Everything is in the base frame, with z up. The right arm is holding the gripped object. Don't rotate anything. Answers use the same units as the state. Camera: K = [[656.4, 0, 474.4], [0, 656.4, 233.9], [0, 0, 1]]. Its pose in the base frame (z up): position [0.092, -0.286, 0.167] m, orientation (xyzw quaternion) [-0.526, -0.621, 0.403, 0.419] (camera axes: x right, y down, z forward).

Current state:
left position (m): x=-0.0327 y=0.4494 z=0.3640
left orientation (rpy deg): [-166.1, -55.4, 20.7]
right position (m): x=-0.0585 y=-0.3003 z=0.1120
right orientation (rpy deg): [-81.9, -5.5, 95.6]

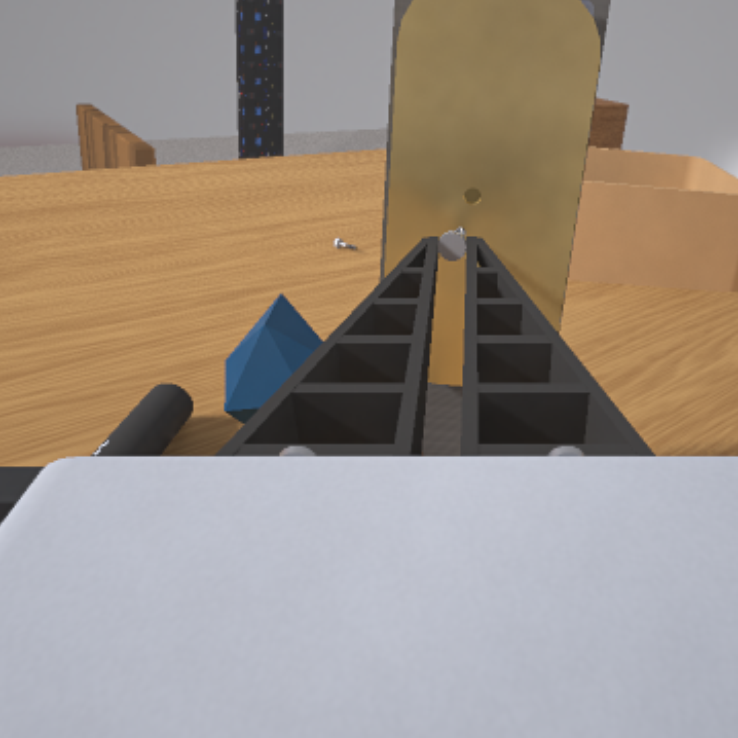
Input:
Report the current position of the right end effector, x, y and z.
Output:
x=-0.0585 y=-0.3003 z=0.1120

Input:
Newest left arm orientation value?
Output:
[-166.1, -55.4, 20.7]

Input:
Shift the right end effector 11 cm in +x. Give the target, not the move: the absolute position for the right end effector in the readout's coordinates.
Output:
x=0.0515 y=-0.3003 z=0.1120

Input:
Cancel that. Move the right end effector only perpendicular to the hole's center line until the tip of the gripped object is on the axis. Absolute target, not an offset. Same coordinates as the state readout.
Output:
x=-0.0587 y=-0.2980 z=0.1219
